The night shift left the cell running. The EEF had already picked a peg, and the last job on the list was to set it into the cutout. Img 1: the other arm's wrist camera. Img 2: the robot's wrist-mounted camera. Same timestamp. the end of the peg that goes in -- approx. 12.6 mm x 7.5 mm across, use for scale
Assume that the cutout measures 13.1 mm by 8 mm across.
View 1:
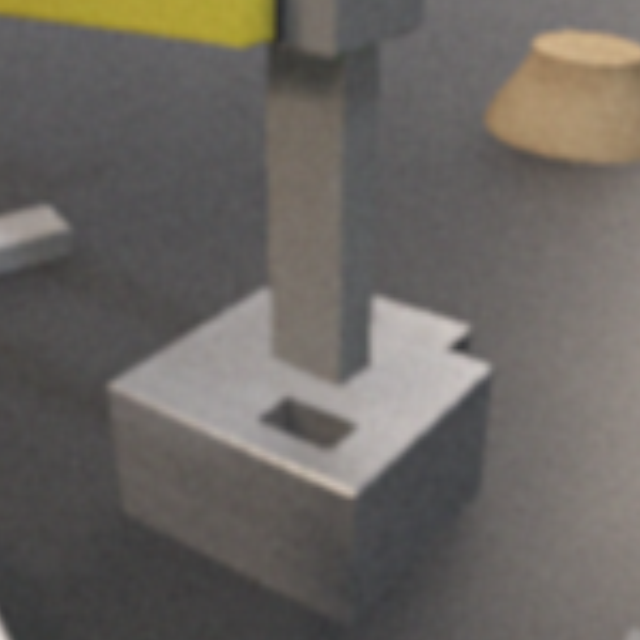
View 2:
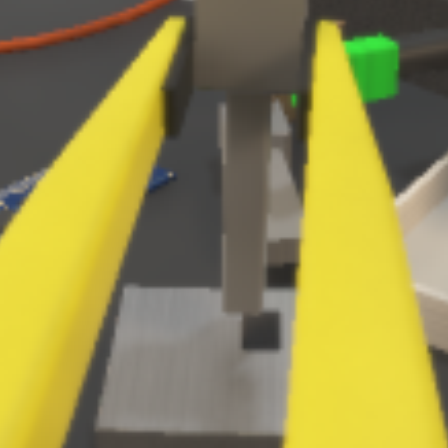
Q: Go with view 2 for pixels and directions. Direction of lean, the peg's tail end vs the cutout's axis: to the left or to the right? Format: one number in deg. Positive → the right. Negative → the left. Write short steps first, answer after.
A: Lower end at (244, 295)
50 mm back along its center line: (251, 57)
If it were straight, that would be at (244, 58)
The difference has a component of 6.6 px to the right
At about 5.8 px/mm, that's 6.6 / 5.8 = 1.1 mm
Its tail end leans asin(1.1 / 50) = 1° that way, so its lower end points to the left
Answer: 1

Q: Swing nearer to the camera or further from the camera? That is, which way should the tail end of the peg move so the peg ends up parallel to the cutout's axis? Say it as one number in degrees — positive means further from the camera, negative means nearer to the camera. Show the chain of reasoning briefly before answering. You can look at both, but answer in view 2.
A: If it were straight, the peg would be seen about 54° from end-on
It's seen about 55° from end-on
Its tail end leans 55 - 54 = 1° further from the camera, so its lower end points nearer to the camera
Answer: -1
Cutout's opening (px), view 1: (307, 423)
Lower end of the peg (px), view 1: (321, 360)
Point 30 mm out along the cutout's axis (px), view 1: (307, 230)
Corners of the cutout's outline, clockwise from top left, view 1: (253, 420), (287, 395), (362, 425), (329, 452)
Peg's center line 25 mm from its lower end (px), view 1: (321, 197)
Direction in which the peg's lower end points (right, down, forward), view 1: [-0.03, 0.89, 0.46]
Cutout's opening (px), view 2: (261, 330)
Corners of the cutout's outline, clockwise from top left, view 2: (241, 310), (281, 310), (282, 351), (240, 350)
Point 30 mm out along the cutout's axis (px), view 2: (262, 201)
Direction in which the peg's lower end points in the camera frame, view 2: [-0.04, 0.95, 0.32]
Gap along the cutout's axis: 8.6 mm
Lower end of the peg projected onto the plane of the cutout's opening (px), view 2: (244, 330)
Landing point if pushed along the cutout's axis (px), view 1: (320, 411)

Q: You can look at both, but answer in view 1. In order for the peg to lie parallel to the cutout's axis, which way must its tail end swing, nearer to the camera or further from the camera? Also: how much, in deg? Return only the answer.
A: 1° further
